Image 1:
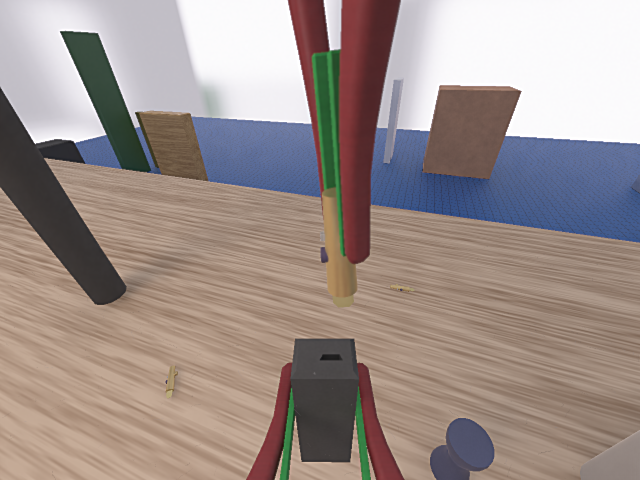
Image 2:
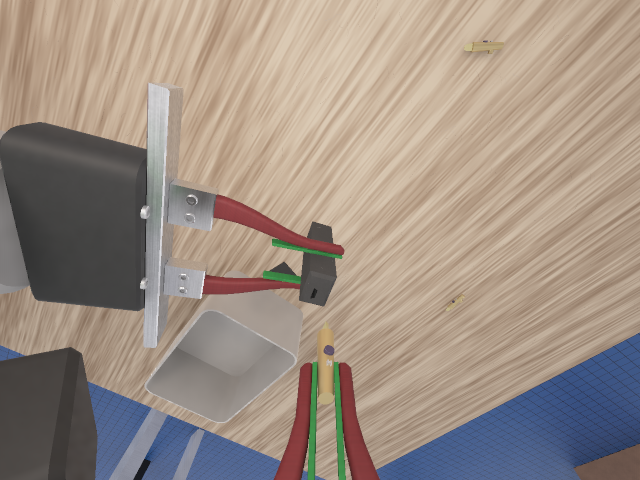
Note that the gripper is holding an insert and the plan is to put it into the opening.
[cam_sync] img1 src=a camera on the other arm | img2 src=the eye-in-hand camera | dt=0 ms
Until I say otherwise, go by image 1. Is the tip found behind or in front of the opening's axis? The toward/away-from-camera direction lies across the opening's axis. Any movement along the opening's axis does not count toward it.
behind
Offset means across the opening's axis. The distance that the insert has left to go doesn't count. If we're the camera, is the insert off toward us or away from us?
away from us
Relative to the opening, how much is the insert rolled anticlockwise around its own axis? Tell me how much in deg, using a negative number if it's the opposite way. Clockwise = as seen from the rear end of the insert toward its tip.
-2
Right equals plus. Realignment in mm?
-3.0 mm
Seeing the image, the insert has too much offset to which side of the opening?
The right
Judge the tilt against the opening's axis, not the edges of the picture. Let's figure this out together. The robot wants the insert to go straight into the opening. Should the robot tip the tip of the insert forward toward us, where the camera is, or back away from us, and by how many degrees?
Forward toward us, 3 degrees.
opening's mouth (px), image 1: x=331, y=357
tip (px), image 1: x=343, y=306
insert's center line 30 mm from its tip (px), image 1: x=336, y=203
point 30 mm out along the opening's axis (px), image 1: x=331, y=268
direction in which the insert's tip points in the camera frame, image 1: [0.10, 0.82, 0.56]
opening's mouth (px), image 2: x=314, y=293
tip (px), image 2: x=325, y=324
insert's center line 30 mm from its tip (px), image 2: x=325, y=391
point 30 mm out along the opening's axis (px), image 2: x=312, y=350
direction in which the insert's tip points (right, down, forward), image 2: [0.01, -0.39, 0.92]
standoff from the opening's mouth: 12.9 mm
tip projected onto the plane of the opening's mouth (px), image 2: x=324, y=302
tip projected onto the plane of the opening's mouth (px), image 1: x=342, y=338
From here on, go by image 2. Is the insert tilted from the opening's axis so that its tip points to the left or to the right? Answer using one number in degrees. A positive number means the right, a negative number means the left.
1
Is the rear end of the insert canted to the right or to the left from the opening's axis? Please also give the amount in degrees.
left, 1°
